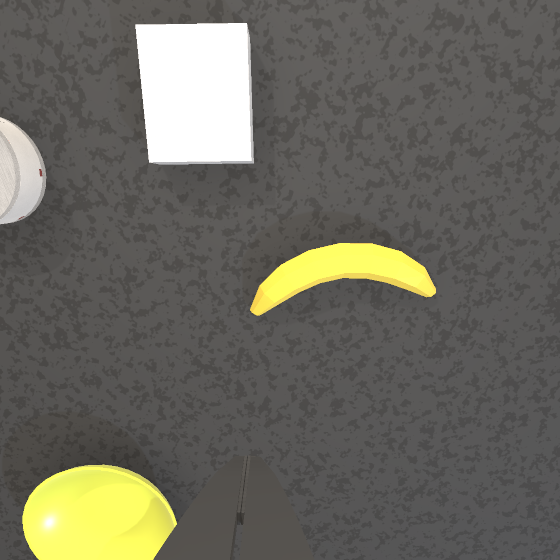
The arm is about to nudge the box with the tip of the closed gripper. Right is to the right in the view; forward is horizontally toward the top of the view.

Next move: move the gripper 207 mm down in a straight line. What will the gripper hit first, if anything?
The banana
